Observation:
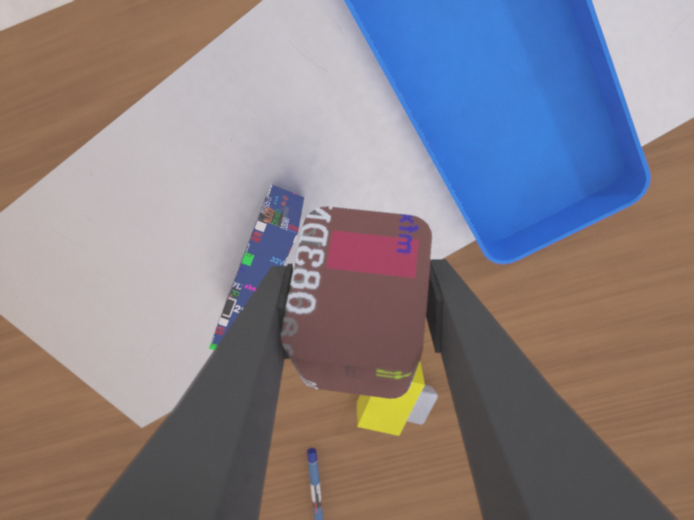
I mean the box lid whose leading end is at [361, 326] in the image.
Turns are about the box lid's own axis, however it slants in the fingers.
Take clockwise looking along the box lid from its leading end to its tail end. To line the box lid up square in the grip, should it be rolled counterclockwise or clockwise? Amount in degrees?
10° clockwise
